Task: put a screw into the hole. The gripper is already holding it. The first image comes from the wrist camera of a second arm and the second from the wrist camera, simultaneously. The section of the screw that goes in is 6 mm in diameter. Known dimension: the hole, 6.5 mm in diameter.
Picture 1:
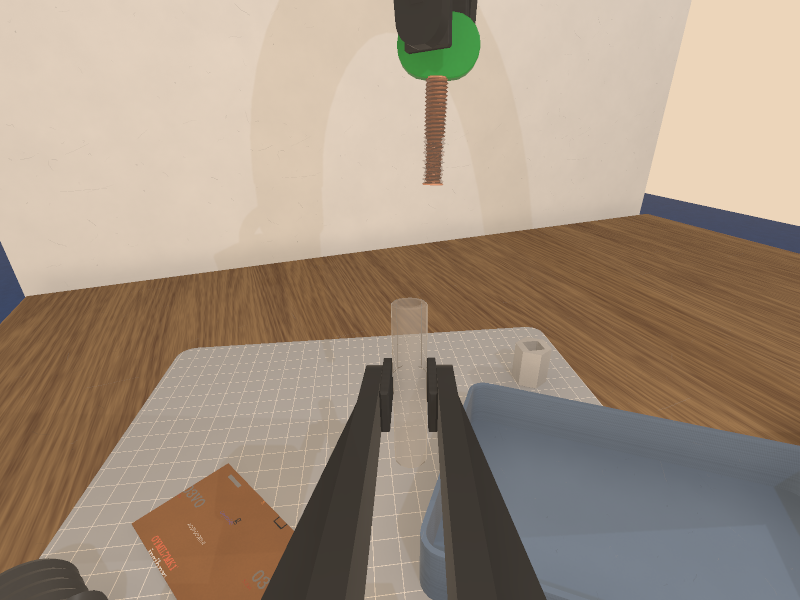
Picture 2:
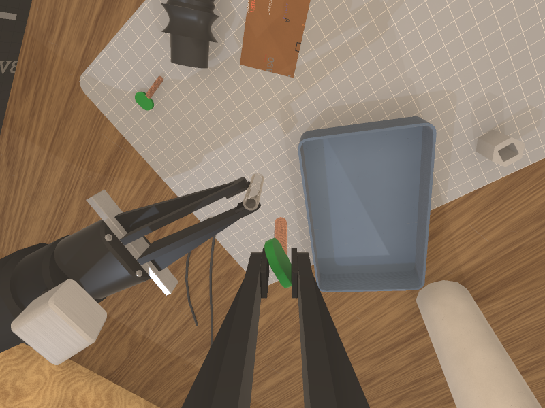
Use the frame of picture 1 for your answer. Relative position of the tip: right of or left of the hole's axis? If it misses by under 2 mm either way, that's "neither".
Right

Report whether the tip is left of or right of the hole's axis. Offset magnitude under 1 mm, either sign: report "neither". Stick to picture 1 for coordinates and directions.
Right

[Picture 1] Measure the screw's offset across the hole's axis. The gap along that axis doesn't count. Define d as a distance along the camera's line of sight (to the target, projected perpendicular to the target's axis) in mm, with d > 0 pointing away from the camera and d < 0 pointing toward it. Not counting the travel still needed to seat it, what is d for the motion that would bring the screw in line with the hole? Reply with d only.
-17

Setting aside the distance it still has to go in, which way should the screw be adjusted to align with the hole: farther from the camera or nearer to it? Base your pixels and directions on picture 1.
Nearer

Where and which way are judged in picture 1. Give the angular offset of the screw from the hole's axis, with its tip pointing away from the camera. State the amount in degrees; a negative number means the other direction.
0
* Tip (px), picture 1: (432, 184)
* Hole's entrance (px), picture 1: (409, 302)
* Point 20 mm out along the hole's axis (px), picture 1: (408, 223)
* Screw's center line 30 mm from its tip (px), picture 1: (437, 60)
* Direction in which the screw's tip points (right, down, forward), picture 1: [-0.03, 0.95, 0.31]
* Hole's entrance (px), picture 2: (250, 203)
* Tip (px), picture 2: (280, 222)
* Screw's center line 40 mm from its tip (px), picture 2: (280, 274)
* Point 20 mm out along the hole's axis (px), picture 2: (246, 218)
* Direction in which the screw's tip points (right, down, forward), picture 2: [0.01, -0.42, 0.91]
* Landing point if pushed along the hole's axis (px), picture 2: (281, 200)
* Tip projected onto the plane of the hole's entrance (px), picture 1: (432, 284)

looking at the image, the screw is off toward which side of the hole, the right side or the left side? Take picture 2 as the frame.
the right side
